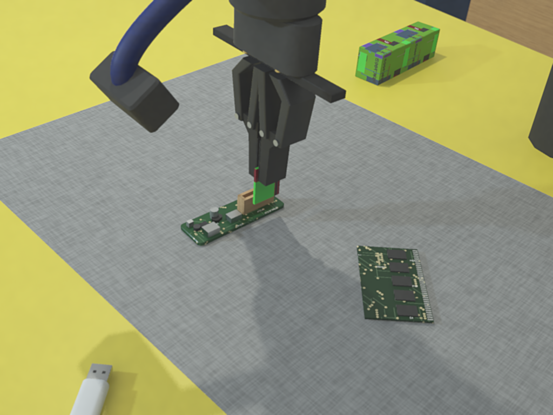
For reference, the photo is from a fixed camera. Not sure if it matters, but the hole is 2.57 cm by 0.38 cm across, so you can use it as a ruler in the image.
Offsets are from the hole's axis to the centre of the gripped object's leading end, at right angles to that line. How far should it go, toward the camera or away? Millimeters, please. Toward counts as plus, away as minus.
-10 mm
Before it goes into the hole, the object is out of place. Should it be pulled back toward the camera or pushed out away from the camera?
Pushed out
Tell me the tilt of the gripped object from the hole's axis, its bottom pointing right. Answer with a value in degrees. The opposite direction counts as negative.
0
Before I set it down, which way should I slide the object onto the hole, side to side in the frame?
Left
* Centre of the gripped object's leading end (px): x=266, y=198
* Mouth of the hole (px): x=256, y=191
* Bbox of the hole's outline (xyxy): [241, 184, 270, 198]
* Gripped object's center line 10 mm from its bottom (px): x=266, y=188
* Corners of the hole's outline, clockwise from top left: x=241, y=195, x=267, y=184, x=270, y=186, x=244, y=198
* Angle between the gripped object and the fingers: 0°
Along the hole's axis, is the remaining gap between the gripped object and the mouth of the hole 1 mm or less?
Yes
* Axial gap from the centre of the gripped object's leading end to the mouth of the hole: 0 mm
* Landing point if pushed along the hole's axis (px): x=266, y=198
